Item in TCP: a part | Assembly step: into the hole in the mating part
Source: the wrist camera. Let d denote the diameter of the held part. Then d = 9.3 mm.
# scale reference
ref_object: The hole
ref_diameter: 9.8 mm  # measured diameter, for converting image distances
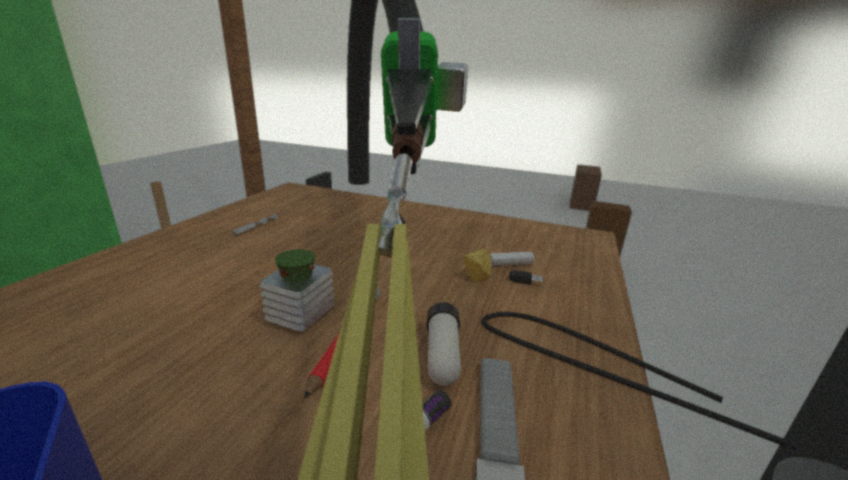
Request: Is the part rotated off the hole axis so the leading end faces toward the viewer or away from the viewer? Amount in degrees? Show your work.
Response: If it were straight, the part would be seen about 24° from end-on
It's seen about 29° from end-on
Its rear end leans 29 - 24 = 5° away from the viewer, so its leading end points toward the viewer
Answer: toward, 5 degrees

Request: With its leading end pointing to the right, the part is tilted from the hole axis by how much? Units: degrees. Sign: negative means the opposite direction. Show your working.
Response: Leading end at (403, 160)
50 mm back along its center line: (393, 212)
If it were straight, that would be at (400, 204)
The difference has a component of 6.8 px to the left
At about 2.16 px/mm, that's 6.8 / 2.16 = 3.1 mm
Its rear end leans asin(3.1 / 50) = 4° that way, so its leading end points to the right
Answer: 4

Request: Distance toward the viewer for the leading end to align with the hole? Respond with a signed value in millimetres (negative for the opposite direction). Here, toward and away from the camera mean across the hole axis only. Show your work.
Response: Leading end at (403, 160), hole at (406, 152)
Gap along the axis ≈ 39.1 mm
Pushed straight in, it lands at (405, 136)
Its miss has a component of 16.5 px toward the viewer
Scale that way ≈ 1.45 px/mm
Offset = 16.5 / 1.45 = 11.4 mm
Answer: -11.4
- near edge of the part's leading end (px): (404, 154)
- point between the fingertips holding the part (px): (388, 230)
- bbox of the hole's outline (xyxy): [399, 145, 413, 159]
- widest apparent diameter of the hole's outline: 15 px
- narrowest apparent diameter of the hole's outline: 14 px
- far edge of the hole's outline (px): (406, 159)
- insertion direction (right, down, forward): [0.00, -0.57, 0.82]
